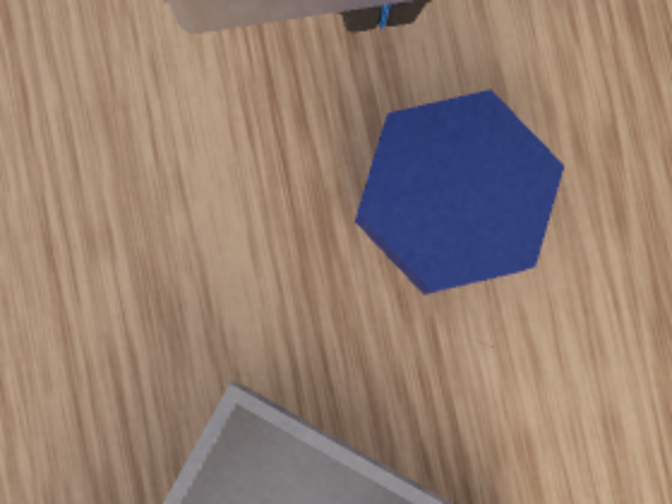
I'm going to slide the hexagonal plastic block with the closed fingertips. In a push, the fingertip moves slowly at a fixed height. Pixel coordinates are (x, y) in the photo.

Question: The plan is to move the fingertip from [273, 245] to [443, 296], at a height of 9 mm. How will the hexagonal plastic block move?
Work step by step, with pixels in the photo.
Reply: In the photo, it goes mostly right.
The center of mass is at [456, 194].
The push's line passes below the center of mass.
Pushing right, below the center of mass, turns it counterclockwise.
Answer: It slides, and turns counterclockwise by about 25° (seen from above).
